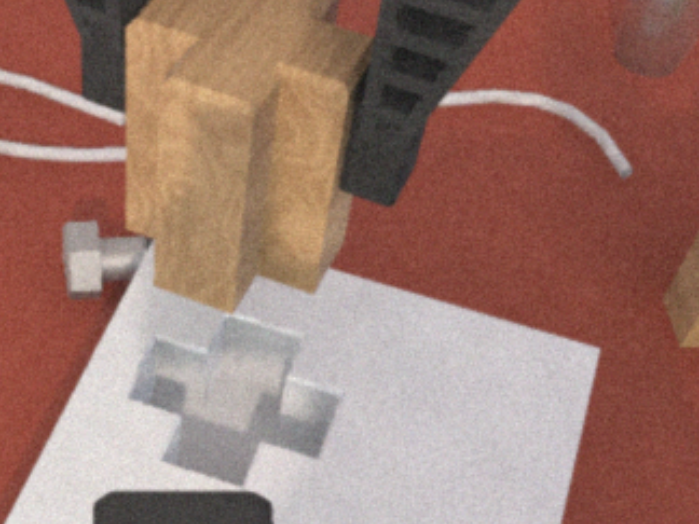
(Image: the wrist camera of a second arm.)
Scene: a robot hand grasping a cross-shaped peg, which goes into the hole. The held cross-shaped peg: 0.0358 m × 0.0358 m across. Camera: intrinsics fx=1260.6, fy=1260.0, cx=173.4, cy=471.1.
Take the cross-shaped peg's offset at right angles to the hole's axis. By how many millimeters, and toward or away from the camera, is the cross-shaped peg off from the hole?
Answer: 20.1 mm away from the camera.
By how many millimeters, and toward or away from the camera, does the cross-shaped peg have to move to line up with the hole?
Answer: 20.1 mm toward the camera.
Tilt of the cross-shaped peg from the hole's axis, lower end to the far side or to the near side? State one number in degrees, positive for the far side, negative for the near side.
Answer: -2
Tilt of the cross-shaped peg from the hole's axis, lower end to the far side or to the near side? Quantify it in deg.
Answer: 2 degrees to the near side
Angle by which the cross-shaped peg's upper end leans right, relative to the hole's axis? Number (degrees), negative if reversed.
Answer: -1
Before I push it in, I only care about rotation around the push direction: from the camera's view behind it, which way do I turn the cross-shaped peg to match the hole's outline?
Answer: Counterclockwise
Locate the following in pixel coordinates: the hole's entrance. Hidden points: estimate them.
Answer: (234, 395)
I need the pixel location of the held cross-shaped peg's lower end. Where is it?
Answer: (234, 239)
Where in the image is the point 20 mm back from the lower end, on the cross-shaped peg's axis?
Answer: (243, 150)
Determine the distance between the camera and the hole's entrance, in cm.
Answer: 23.0 cm
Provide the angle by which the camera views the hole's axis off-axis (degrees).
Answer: 38
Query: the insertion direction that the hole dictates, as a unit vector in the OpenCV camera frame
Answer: [-0.04, 0.55, 0.83]
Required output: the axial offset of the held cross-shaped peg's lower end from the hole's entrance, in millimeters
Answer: 18.8
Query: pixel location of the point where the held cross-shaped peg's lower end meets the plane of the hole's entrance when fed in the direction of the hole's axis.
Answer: (225, 309)
